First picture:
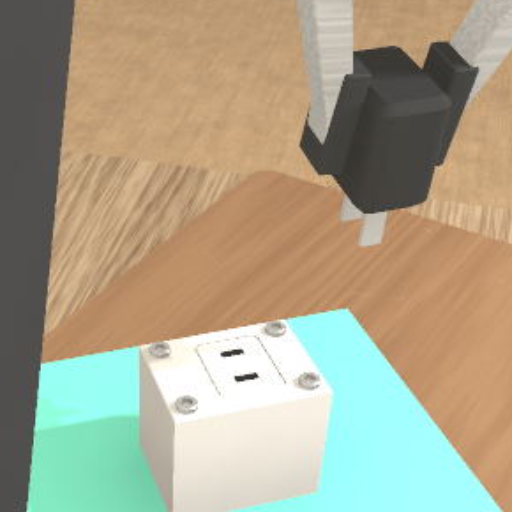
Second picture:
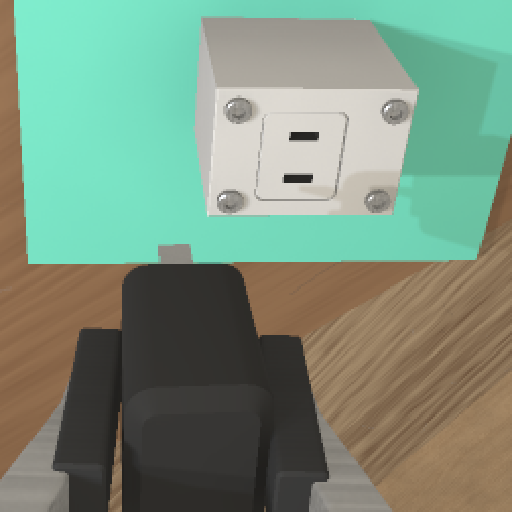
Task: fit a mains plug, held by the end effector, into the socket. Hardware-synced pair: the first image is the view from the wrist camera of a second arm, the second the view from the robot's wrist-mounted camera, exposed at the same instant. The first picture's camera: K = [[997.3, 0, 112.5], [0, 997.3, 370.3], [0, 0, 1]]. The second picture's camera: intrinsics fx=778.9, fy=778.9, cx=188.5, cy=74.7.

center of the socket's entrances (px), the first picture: (239, 365)
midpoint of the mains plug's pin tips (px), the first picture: (359, 231)
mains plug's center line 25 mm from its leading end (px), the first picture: (374, 159)
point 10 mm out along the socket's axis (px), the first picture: (241, 340)
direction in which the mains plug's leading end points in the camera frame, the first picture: [0.01, 0.70, 0.71]
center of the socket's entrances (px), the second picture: (301, 157)
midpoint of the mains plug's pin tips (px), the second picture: (172, 272)
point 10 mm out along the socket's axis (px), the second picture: (309, 180)
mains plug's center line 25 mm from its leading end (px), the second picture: (183, 358)
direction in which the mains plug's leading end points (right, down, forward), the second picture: [-0.09, -0.37, 0.93]
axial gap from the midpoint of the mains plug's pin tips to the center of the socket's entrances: 42.5 mm
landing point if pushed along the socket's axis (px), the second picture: (163, 158)
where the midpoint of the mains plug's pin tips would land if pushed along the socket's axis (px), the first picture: (341, 344)
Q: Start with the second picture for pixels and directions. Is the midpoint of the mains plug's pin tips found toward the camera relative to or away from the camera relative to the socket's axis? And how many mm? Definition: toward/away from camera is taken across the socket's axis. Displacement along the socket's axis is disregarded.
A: 8.7 mm toward
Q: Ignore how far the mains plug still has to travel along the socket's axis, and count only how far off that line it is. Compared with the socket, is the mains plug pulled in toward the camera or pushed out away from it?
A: Pulled in
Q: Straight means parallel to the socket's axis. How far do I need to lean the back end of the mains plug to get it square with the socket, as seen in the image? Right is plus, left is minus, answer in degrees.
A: -2°
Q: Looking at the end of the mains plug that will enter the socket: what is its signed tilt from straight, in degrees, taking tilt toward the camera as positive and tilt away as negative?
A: -5°
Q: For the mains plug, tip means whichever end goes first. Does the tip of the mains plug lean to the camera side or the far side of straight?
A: It leans to the far side, by 5°.
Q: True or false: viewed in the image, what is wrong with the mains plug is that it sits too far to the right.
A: False
